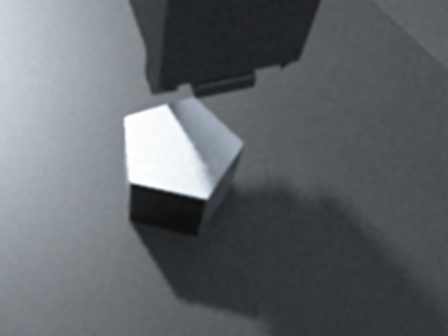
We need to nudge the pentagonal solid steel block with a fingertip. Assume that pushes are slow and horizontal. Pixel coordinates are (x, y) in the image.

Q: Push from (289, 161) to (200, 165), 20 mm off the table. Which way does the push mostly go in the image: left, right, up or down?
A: left

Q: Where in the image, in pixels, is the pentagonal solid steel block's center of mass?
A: (176, 168)

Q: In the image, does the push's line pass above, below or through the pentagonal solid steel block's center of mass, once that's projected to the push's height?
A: Through it

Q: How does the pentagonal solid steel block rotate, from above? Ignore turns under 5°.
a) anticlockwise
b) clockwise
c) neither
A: c
